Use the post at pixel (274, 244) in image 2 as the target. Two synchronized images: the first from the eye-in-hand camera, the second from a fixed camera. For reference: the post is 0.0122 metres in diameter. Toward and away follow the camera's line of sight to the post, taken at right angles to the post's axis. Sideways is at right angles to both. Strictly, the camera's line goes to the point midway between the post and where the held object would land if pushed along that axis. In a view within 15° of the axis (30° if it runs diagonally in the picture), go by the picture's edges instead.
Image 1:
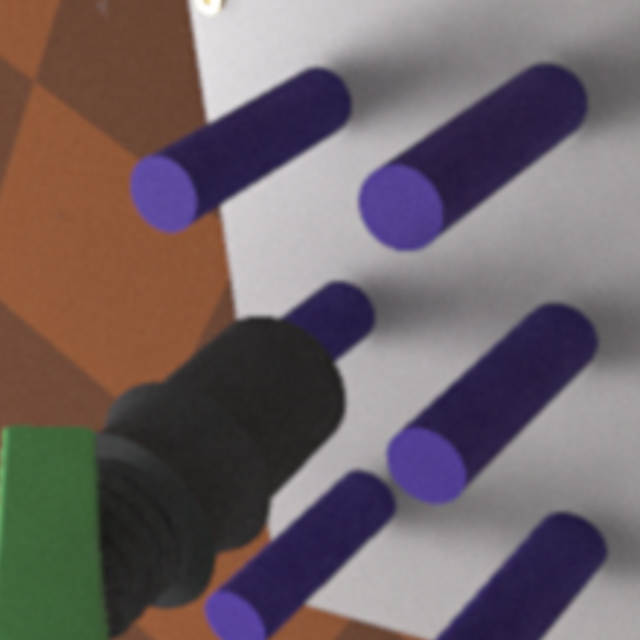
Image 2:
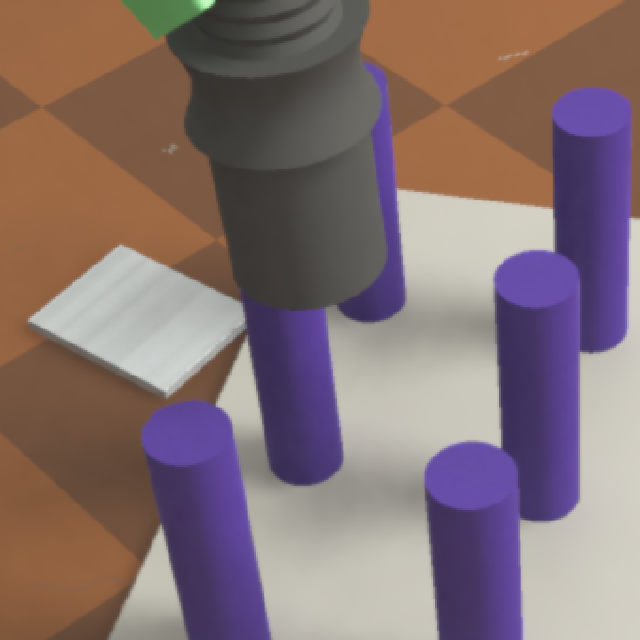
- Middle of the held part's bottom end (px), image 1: x=278, y=381
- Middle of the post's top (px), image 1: x=425, y=466
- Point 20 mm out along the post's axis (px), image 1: x=353, y=535
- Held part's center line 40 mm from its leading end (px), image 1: x=113, y=534
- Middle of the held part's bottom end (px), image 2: x=309, y=261
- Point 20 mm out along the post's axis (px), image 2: x=257, y=132
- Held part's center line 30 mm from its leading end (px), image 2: x=276, y=69
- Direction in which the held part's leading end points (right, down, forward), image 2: [0.08, 0.68, 0.73]
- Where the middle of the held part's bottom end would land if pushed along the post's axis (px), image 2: x=320, y=341
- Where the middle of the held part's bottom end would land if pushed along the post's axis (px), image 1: x=333, y=338

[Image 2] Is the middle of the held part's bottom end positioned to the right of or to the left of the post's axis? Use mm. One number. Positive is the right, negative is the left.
+4.6

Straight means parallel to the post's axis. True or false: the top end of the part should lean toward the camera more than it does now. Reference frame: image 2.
True

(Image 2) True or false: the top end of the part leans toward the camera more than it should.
False

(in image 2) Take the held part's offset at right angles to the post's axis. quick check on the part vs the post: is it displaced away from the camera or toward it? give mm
toward the camera, 21.9 mm

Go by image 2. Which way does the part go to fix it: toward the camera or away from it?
Away from the camera, 21.9 mm.

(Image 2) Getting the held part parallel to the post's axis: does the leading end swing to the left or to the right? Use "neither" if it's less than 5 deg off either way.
neither

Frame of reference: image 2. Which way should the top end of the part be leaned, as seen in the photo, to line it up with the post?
Right
